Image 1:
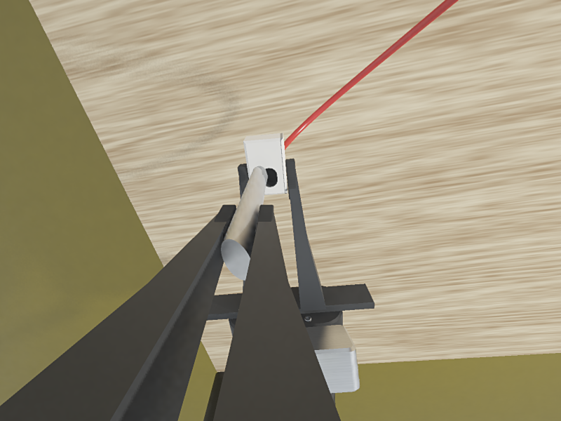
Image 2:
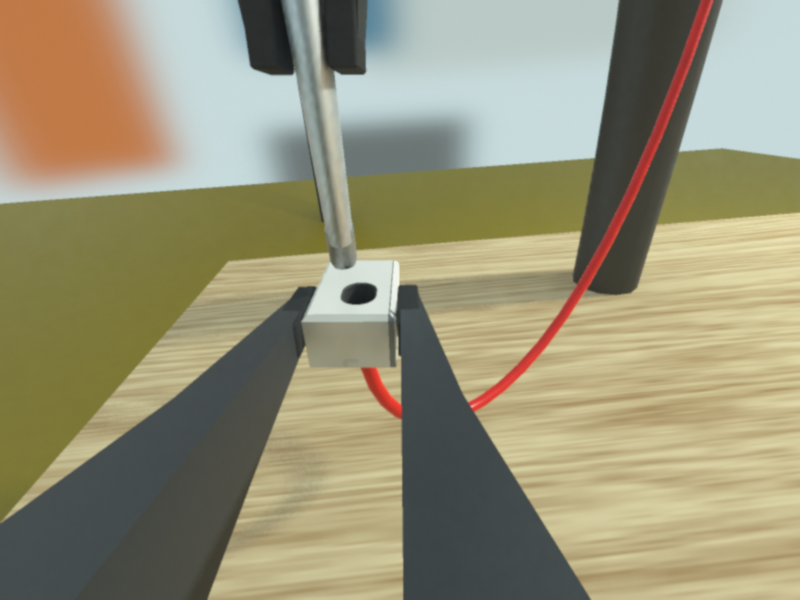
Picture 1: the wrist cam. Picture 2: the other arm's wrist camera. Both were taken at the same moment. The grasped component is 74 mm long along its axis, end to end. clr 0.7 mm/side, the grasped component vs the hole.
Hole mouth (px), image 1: (269, 177)
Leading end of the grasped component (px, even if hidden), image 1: (260, 173)
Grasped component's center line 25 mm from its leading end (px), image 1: (255, 192)
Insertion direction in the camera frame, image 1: [0.01, -0.46, 0.89]
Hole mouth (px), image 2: (359, 293)
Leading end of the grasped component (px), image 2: (344, 262)
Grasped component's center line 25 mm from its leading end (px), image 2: (330, 169)
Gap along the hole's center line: 7 mm
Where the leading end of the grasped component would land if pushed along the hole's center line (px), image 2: (346, 283)
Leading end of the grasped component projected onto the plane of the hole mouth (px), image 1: (261, 169)
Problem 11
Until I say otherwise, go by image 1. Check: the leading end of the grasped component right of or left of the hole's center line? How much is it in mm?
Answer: 6 mm left
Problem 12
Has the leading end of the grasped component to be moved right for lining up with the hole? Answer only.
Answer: Yes
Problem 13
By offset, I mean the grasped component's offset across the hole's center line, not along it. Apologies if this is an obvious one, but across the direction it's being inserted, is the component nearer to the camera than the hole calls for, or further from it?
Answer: nearer
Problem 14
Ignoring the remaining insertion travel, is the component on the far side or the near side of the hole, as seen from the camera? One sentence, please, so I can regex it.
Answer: It is on the near side.
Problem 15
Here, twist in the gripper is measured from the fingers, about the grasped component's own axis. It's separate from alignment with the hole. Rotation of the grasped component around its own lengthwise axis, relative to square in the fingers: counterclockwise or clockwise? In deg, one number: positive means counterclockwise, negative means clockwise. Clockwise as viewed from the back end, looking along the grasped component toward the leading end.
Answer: 15
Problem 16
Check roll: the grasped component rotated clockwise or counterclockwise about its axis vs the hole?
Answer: Counterclockwise
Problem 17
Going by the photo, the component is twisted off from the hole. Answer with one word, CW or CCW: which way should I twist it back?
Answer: CW
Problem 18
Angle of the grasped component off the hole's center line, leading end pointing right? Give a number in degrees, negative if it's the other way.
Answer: 1
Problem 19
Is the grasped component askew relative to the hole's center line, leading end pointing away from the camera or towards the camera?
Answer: Towards
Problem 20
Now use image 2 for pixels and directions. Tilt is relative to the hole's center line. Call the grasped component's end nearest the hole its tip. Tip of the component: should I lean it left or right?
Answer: Left.
